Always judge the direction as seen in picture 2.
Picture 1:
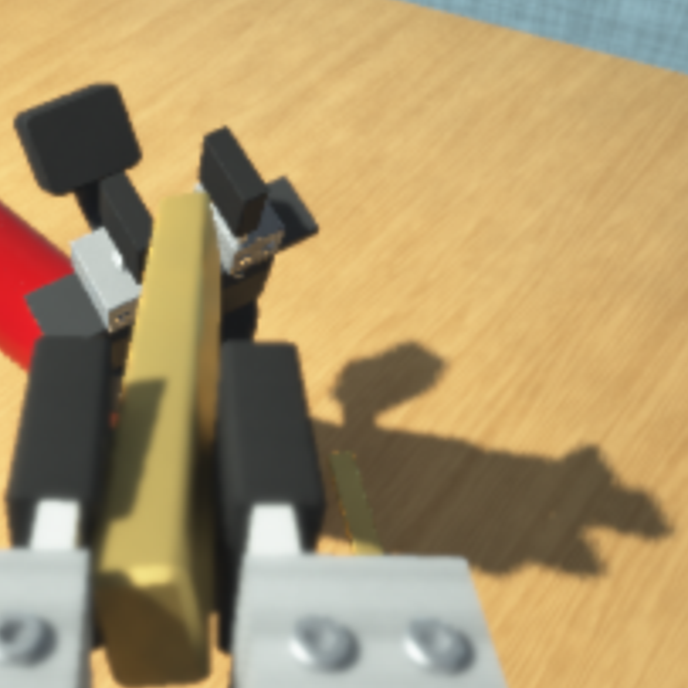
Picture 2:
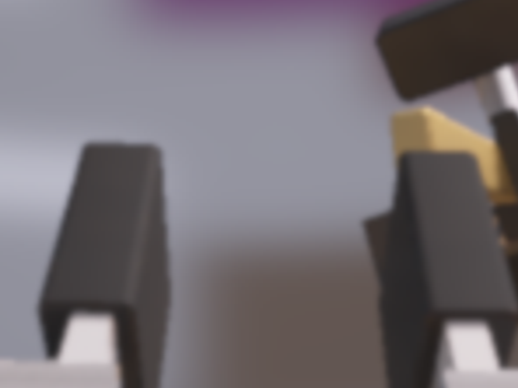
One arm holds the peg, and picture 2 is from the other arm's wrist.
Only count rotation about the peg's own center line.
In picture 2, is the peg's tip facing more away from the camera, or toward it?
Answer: toward

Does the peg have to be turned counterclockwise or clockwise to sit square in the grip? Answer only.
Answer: counterclockwise
